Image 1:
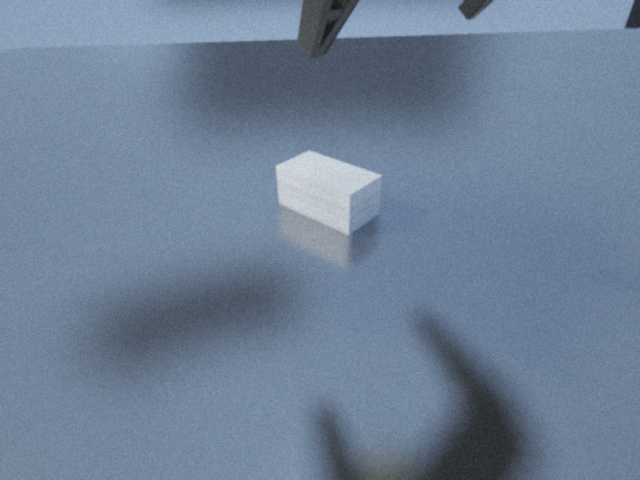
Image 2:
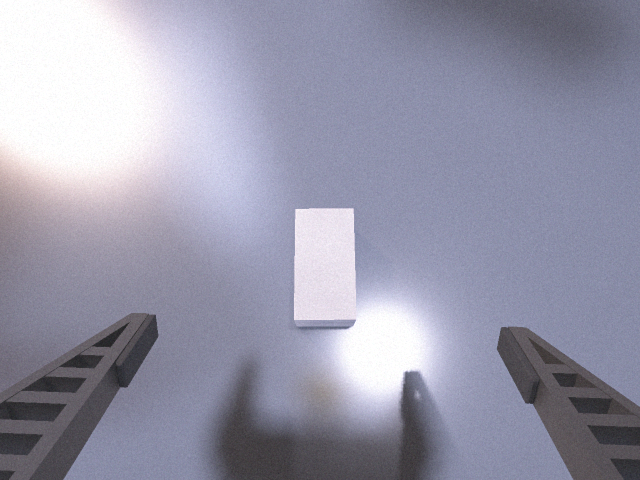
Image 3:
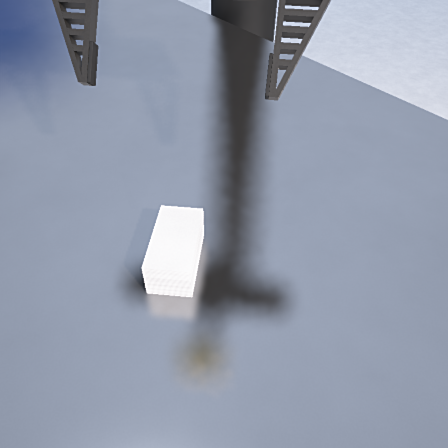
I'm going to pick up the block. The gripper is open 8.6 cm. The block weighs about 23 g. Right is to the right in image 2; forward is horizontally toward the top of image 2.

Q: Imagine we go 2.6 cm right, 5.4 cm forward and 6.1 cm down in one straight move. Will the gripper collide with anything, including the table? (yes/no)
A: no
